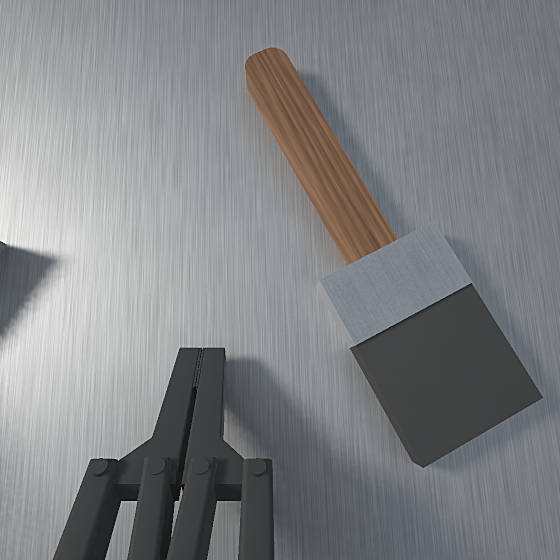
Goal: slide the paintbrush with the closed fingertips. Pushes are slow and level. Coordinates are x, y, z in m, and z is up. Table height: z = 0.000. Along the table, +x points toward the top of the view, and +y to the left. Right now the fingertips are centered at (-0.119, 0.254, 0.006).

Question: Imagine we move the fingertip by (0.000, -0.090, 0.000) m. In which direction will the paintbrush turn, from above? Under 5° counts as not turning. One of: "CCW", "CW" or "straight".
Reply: CCW

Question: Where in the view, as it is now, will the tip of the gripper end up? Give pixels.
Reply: (455, 357)

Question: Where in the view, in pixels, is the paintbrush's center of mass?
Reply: (380, 265)

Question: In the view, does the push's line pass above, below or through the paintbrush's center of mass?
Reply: Below it

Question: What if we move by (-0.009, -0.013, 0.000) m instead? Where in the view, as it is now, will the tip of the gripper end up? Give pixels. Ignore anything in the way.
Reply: (238, 381)
